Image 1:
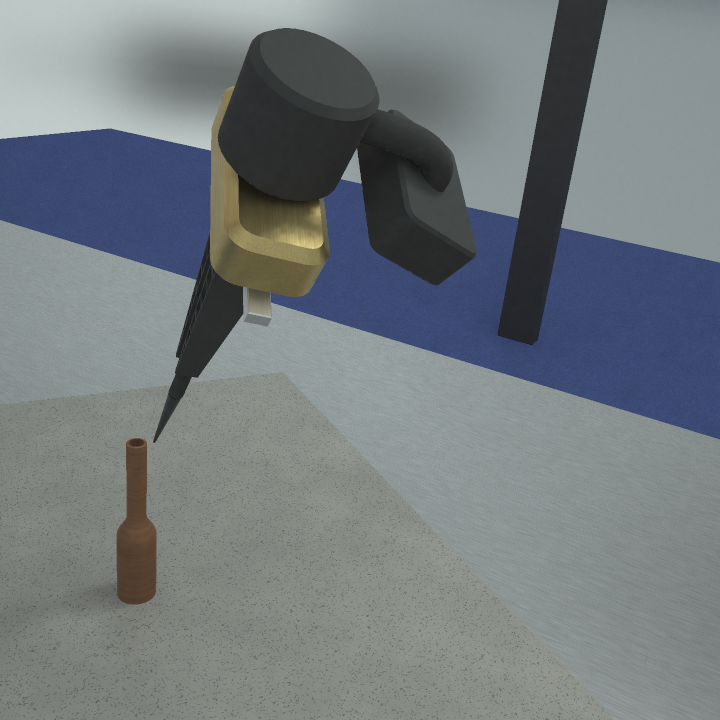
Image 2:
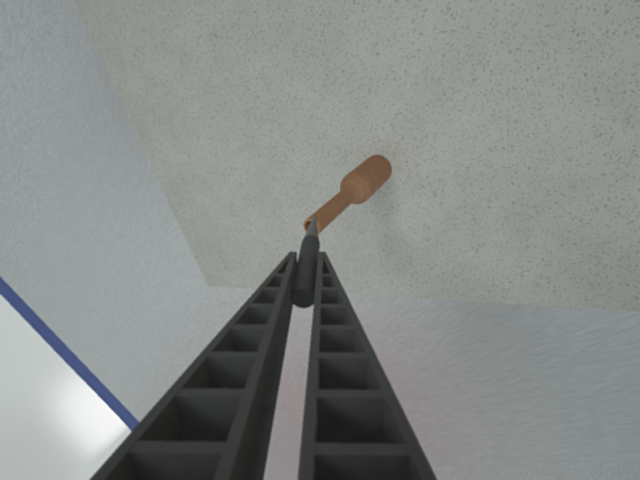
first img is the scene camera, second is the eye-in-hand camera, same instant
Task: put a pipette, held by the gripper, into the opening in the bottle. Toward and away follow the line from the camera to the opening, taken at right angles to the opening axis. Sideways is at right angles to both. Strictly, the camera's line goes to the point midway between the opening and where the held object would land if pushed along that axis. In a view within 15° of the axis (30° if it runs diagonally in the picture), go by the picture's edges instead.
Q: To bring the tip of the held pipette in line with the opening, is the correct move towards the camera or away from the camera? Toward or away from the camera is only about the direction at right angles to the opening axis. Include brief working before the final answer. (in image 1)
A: Image 1: tip at (154,441), opening at (136,442)
Image 2: tip at (314,216), opening at (311,227)
Let g be the gap along the axis, d the offset away from image 1's camera, and s the offset to the right in image 1
s ≈ 10.1 mm
In image 1 it looks 0.1 mm out along the axis: 0.87 g + 0.5 d - 0.01 s = 0.1
In image 2 it looks -3.6 mm across the axis (down is positive): -0.7 d - 0.71 s = -3.6
Solving: g = 3.2 mm, d = -5.1 mm
Final answer: Away
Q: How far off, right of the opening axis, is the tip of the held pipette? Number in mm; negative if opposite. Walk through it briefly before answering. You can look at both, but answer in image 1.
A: Tip at (154,441), opening at (136,442)
Gap along the axis ≈ 3.1 mm
Pushed straight in, it lands at (154,446)
Its miss has a component of 17.6 px right
Scale that way ≈ 1.75 px/mm
Offset = 17.6 / 1.75 = 10.1 mm
Final answer: +10.1
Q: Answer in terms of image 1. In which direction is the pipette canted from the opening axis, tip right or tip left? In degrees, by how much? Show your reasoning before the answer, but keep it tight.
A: Tip at (154,441)
50 mm back along its center line: (175,393)
If it were straight, that would be at (154,364)
The difference has a component of 20.1 px right
At about 1.86 px/mm, that's 20.1 / 1.86 = 10.8 mm
Its rear end leans asin(10.8 / 50) = 12° that way, so its tip points left
Final answer: Left, 12°
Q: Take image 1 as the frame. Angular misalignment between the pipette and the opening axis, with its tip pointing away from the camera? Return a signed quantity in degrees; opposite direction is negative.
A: +28
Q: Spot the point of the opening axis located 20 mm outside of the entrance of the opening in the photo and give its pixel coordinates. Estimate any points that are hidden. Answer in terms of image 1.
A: (136,412)
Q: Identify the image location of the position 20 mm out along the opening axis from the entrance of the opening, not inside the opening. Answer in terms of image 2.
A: (293,243)
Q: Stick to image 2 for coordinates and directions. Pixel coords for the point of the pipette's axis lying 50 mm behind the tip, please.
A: (310,243)
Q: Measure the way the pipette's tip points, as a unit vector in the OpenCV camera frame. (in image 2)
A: [0.02, -0.30, 0.95]
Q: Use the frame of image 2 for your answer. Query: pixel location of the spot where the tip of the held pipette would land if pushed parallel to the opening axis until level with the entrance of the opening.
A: (317,214)
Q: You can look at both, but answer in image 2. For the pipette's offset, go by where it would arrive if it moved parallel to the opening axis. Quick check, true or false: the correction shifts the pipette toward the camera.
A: False
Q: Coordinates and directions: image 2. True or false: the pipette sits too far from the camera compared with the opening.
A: False
